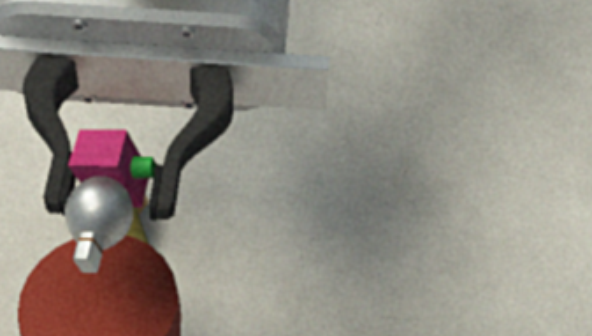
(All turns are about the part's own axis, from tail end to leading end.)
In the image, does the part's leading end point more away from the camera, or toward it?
Toward
